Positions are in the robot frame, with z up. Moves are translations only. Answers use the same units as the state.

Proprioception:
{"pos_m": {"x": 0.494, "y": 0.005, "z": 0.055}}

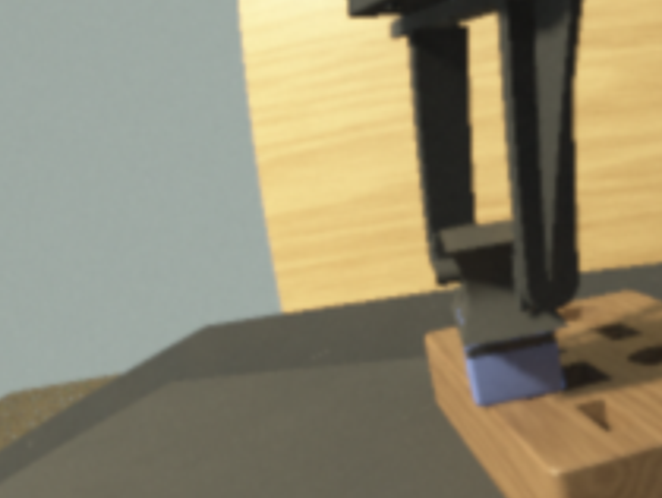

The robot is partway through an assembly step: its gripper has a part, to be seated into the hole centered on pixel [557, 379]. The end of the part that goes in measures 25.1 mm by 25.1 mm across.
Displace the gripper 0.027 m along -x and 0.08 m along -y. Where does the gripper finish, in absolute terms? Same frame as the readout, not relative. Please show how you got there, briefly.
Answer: Now at {"x": 0.494, "y": 0.005, "z": 0.055}
Move by {"x": -0.027, "y": -0.080, "z": 0.000}
x: 0.494 - 0.027 = 0.467
y: 0.005 - 0.080 = -0.075
z: 0.055 + 0.000 = 0.055
Answer: {"x": 0.467, "y": -0.075, "z": 0.055}
